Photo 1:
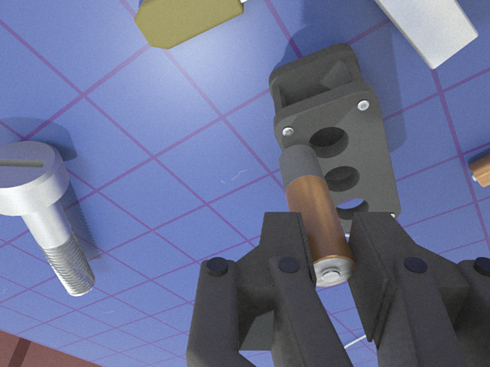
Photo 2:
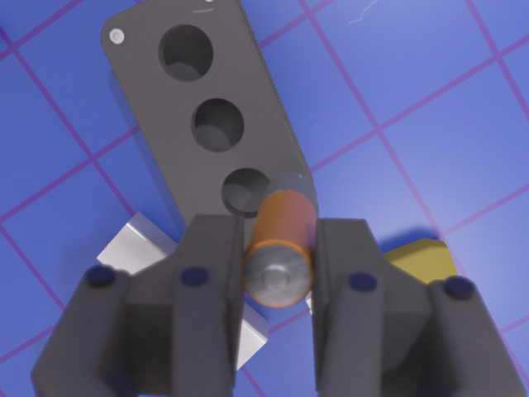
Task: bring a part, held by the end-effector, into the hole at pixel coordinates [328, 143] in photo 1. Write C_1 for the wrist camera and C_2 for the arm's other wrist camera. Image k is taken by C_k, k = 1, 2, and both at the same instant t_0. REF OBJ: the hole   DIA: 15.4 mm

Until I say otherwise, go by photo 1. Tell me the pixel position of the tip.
[297, 159]
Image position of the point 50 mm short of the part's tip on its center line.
[329, 272]
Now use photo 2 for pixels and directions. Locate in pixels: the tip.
[291, 195]
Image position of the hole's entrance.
[247, 193]
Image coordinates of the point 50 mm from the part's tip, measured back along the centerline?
[276, 275]
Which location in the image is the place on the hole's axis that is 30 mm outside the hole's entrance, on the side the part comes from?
[237, 224]
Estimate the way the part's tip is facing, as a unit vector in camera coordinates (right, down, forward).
[0.10, -0.31, 0.95]
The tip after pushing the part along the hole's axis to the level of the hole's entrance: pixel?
[291, 189]
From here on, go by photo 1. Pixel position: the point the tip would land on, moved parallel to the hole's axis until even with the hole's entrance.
[295, 146]
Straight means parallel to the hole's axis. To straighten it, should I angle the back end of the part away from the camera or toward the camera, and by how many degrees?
Away from the camera, 2 degrees
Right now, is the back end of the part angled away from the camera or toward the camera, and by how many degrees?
Toward the camera, 2 degrees
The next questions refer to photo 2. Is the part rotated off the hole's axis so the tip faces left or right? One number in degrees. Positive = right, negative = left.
3
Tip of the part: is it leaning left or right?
Right.
